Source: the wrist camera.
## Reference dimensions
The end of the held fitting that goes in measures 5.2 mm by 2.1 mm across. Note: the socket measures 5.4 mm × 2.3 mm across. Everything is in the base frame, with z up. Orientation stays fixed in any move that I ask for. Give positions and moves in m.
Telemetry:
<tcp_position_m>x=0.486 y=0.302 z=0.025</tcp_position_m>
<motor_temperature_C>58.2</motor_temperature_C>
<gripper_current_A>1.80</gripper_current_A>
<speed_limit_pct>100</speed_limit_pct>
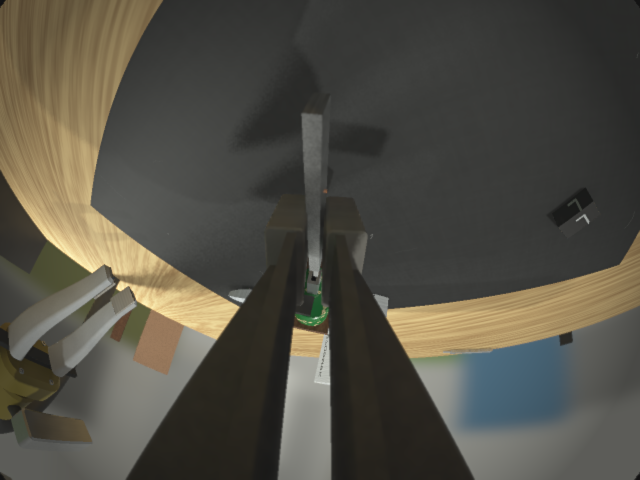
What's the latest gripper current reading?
1.80 A
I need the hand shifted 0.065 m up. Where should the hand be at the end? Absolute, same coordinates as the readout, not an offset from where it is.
x=0.486 y=0.302 z=0.090
